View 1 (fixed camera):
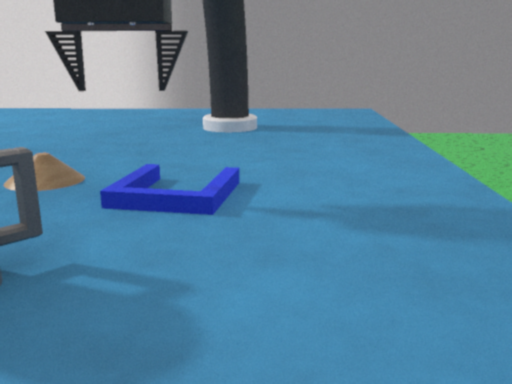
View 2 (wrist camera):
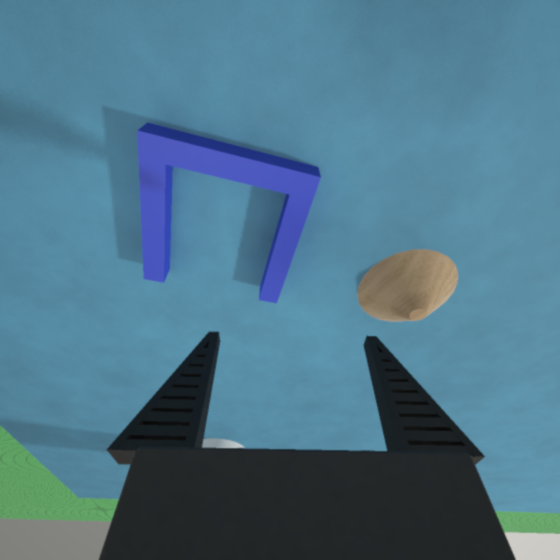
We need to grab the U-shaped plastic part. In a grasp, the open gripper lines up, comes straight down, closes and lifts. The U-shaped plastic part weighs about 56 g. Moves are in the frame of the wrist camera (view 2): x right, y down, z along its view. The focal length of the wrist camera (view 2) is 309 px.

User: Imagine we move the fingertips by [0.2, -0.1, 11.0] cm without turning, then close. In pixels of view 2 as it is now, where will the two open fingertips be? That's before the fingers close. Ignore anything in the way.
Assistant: [249, 310] and [330, 313]

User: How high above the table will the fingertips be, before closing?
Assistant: 1.2 cm

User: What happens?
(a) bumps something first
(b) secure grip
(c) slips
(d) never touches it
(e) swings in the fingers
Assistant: d

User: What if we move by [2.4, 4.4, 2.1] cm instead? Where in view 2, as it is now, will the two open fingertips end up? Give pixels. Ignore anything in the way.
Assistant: [273, 413] and [399, 416]

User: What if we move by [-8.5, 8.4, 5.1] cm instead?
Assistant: [98, 457] and [206, 459]

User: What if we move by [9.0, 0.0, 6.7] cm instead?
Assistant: [374, 318] and [471, 321]

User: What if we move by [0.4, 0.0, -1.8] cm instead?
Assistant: [221, 345] and [388, 349]
